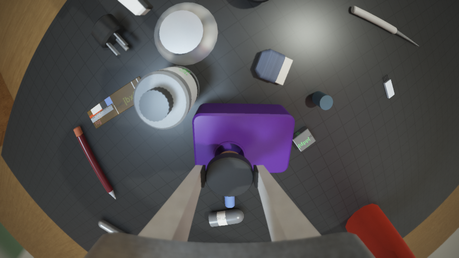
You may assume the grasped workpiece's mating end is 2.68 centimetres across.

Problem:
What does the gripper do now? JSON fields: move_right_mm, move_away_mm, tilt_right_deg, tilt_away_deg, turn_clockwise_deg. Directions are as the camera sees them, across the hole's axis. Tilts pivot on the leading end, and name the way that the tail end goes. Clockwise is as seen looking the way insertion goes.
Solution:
{"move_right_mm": -0.2, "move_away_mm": -0.1, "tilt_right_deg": 0, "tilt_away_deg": 0, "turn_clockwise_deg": 0}
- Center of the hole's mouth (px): (229, 156)
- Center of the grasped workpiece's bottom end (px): (229, 162)
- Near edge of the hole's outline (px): (229, 143)
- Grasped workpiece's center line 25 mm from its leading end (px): (229, 179)
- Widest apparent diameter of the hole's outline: 30 px
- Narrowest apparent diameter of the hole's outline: 26 px
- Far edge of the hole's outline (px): (229, 169)
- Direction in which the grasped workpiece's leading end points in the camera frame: [0.00, -0.37, 0.93]
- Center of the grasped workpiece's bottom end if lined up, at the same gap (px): (229, 162)
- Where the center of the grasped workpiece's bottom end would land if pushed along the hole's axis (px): (229, 156)
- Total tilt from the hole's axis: 0 degrees
